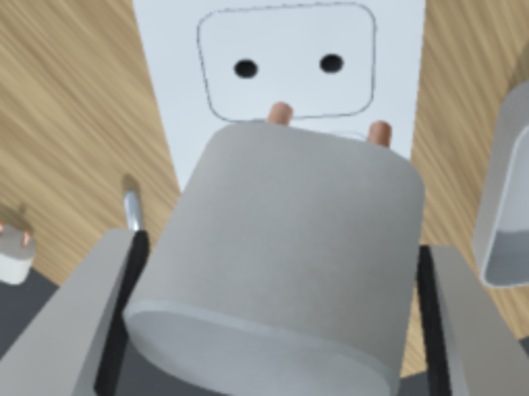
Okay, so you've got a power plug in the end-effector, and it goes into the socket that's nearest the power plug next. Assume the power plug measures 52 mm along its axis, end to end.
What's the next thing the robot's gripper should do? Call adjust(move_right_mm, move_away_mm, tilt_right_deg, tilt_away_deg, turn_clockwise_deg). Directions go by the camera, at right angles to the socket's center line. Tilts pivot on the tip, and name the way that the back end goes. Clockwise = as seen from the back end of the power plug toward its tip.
adjust(-7.9, 2.6, 15, 1, -6)

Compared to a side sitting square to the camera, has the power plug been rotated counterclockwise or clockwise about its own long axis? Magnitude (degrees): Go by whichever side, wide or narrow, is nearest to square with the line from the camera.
7 degrees counterclockwise
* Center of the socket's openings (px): [288, 66]
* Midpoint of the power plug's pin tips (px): [331, 118]
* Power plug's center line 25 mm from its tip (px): [302, 218]
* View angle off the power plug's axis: 41 degrees
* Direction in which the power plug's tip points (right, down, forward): [0.27, -0.65, 0.71]
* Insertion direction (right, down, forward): [0.01, -0.66, 0.75]
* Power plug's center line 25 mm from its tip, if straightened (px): [343, 220]
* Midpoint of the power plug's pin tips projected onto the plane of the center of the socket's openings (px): [323, 53]
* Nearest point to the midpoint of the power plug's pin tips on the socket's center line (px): [291, 131]
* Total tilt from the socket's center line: 15 degrees
